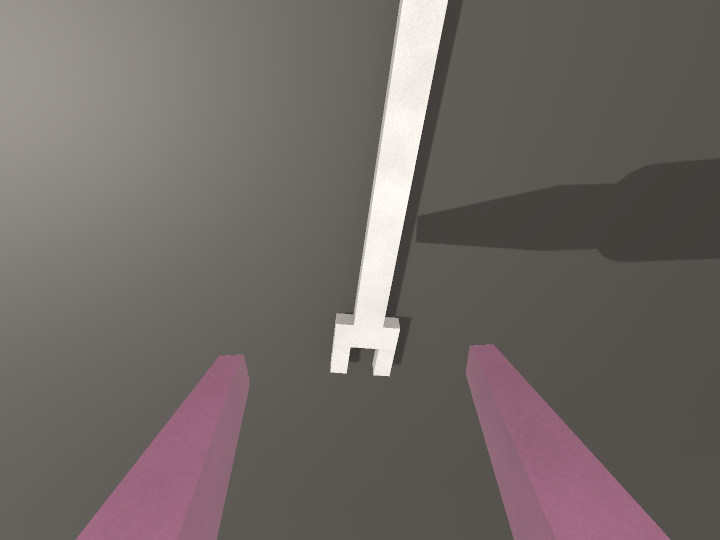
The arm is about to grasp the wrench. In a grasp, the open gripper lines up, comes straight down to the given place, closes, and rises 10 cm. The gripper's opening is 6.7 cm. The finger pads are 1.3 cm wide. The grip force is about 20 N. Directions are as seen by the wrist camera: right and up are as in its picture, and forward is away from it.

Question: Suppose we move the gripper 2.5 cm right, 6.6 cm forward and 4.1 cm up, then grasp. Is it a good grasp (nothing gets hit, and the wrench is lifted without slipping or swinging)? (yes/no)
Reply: yes

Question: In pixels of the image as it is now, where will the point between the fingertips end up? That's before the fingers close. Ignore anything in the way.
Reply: [411, 241]

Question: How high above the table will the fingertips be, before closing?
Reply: 0.6 cm

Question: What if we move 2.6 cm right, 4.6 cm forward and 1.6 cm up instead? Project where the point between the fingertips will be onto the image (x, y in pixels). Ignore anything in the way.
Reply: [421, 299]

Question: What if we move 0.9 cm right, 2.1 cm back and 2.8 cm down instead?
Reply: [394, 494]
